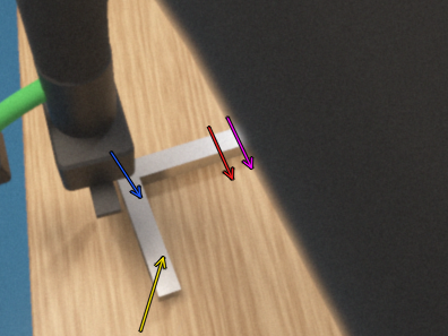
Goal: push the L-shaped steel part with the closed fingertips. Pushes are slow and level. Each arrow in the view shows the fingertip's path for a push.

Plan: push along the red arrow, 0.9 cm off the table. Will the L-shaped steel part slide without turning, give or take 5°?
No
